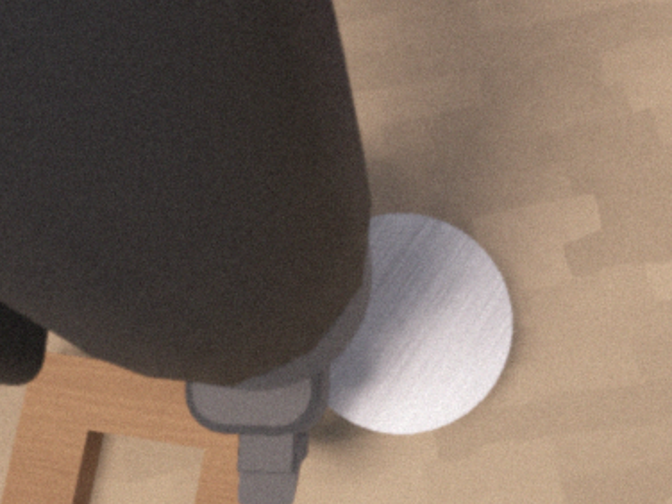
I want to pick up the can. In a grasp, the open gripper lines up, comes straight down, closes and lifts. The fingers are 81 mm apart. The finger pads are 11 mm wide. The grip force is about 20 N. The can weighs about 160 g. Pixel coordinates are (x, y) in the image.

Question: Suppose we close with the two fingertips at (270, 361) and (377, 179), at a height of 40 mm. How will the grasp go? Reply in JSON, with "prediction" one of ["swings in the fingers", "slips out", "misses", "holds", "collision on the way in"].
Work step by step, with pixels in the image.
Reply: Way in: clear.
Between the pads: nothing. They close 5 mm short of it.
Answer: {"prediction": "misses"}
